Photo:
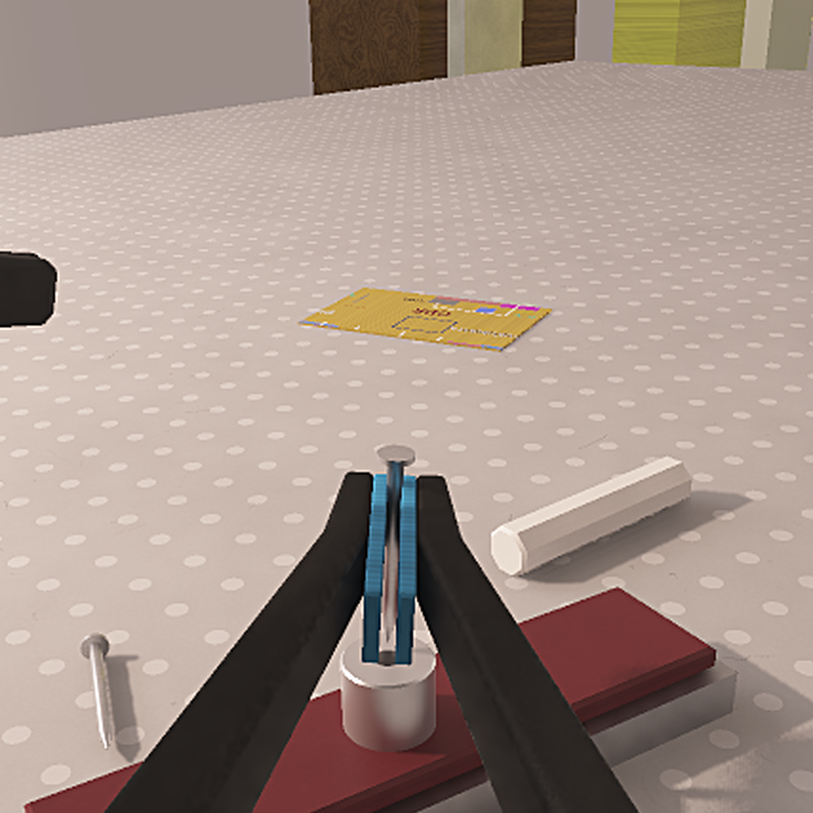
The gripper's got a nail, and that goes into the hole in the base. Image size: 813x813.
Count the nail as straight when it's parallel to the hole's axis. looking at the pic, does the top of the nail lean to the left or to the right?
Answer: right
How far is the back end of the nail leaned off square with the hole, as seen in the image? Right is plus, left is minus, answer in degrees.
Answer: 4°
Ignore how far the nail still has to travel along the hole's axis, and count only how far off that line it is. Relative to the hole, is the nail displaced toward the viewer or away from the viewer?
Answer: Away from the viewer
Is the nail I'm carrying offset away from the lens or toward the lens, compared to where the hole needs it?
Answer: It's offset away from the lens.
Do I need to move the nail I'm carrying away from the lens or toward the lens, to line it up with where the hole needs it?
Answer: I need to move it toward the lens.
